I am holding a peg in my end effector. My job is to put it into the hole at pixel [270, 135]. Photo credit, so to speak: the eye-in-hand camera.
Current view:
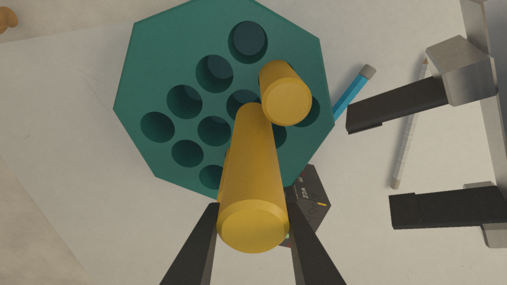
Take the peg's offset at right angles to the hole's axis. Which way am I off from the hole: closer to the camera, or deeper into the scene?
Closer to the camera.
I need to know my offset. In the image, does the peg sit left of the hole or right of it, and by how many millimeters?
Left of it, 11 mm
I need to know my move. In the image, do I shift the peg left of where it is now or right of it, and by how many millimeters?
Right of it, 11 mm
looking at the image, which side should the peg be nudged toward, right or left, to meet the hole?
right
